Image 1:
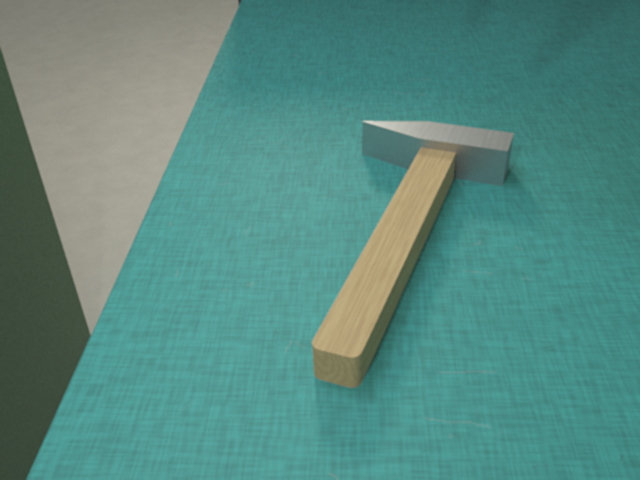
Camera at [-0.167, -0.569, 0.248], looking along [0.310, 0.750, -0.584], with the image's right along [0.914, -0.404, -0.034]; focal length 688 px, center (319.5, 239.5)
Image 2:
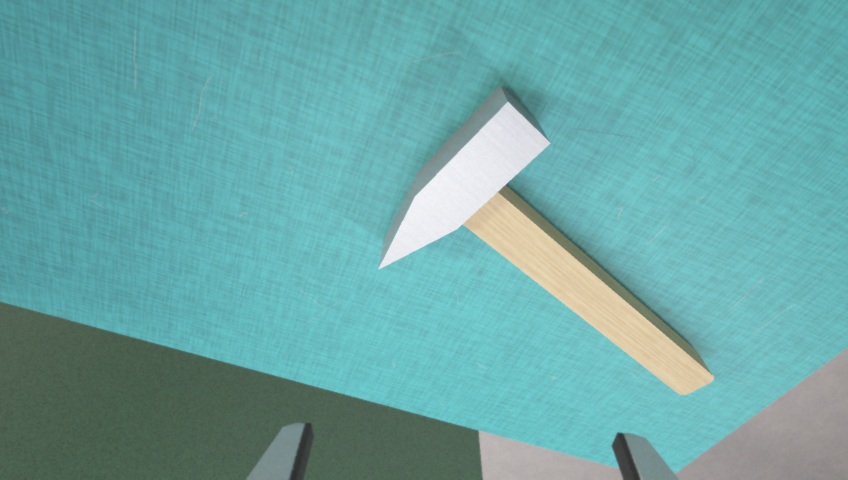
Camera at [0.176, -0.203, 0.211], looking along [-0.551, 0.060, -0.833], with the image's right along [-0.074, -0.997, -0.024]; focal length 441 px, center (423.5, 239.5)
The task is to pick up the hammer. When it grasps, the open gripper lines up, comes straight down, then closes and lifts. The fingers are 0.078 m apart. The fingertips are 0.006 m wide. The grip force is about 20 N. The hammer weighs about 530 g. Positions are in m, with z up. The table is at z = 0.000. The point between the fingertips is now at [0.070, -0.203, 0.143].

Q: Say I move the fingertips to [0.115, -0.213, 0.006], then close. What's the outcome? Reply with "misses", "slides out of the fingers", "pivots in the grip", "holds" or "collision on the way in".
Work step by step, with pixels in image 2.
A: Open fingertips: [382, 101] and [551, 105]
Their height above the table: 0.006 m
Way in: clear.
The fingers overlap it by 0.021 m from their tips.
They meet a corner or a slope.
That's too steep for friction to hold.
Answer: slides out of the fingers

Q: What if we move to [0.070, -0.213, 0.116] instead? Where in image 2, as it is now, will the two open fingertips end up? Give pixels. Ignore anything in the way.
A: [364, 349] and [616, 356]

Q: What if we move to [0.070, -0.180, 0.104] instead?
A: [271, 324] and [502, 330]

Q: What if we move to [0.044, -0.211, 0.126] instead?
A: [365, 427] and [606, 435]

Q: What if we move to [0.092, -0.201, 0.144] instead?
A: [281, 378] and [619, 388]
